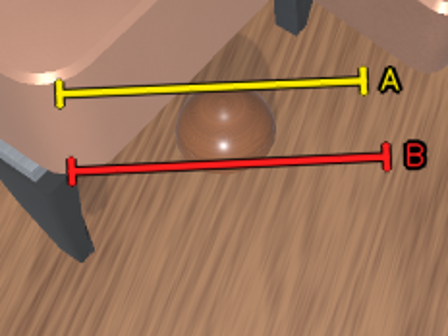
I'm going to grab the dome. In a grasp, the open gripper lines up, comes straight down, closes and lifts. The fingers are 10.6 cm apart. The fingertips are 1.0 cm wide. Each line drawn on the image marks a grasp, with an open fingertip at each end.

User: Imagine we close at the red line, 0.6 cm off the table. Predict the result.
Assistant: It slips out as the fingers close.
